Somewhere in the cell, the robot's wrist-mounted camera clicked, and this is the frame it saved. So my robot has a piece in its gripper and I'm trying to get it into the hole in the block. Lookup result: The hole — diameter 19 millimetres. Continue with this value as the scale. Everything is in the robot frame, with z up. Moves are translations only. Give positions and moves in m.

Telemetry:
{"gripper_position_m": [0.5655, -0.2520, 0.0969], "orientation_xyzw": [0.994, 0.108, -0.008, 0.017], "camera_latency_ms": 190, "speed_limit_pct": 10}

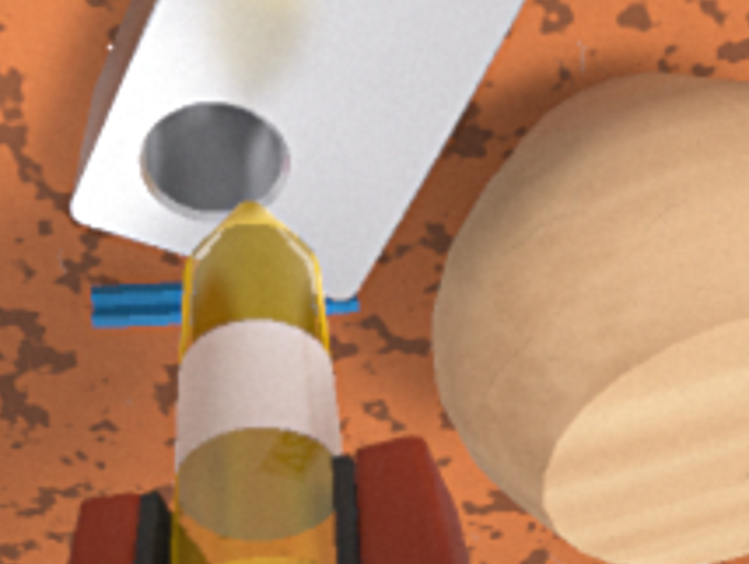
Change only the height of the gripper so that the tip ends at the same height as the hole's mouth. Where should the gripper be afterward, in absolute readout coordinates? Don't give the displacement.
[0.5655, -0.2520, 0.0828]
